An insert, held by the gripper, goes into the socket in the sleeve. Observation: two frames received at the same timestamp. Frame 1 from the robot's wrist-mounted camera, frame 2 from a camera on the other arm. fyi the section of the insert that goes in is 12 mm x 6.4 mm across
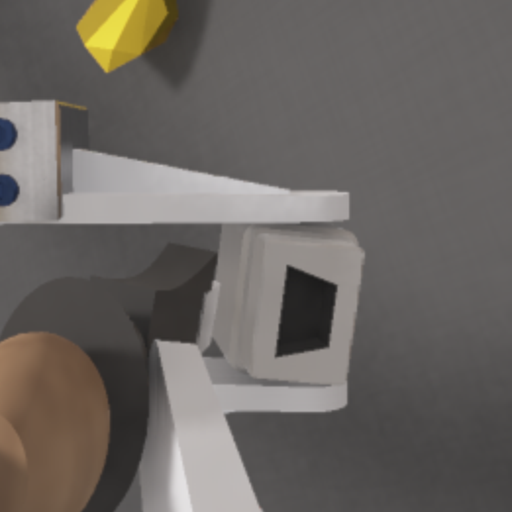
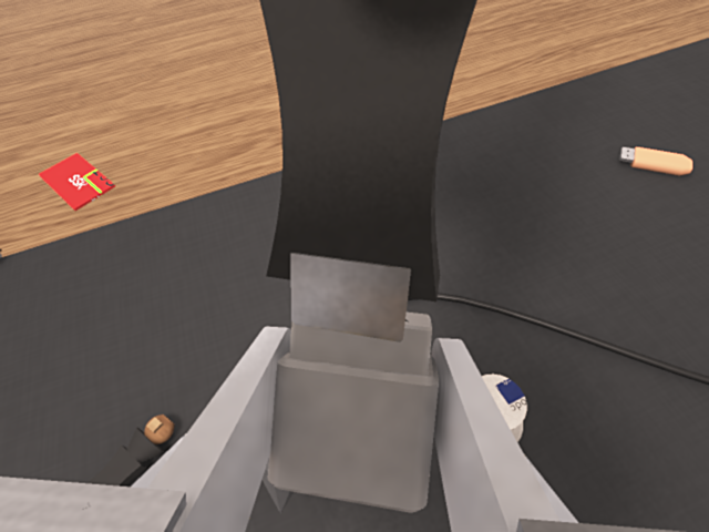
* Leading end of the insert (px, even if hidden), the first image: (191, 307)
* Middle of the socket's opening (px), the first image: (307, 314)
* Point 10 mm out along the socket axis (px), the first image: (331, 333)
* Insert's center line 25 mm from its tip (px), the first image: (130, 356)
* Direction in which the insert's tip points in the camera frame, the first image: [0.38, -0.11, 0.92]
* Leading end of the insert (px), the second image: (352, 318)
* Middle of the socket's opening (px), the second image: (366, 313)
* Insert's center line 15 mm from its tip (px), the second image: (359, 185)
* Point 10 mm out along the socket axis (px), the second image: (372, 245)
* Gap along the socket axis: 0.0015 m
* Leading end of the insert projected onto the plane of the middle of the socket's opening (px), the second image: (351, 332)
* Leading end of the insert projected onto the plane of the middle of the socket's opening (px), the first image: (190, 305)
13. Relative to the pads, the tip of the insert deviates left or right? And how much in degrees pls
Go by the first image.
22° right
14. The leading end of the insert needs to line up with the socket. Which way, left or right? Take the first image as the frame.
Right
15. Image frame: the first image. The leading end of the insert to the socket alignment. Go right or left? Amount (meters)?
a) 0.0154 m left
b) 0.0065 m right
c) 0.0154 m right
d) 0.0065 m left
c
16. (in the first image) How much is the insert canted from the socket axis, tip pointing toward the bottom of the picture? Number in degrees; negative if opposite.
+1
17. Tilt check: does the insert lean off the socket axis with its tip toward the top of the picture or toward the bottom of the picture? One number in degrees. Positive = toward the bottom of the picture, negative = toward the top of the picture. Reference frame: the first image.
+1
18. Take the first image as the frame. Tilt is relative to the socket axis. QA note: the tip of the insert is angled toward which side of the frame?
Right
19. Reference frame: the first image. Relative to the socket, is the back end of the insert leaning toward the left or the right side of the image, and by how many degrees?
Toward the left side, 22 degrees
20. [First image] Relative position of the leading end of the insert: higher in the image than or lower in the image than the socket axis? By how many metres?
0.0012 m higher
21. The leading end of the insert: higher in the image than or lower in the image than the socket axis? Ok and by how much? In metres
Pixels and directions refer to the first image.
0.0012 m higher
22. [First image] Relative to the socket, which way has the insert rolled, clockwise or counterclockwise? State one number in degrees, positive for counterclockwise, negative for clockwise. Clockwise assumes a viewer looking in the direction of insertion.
-3
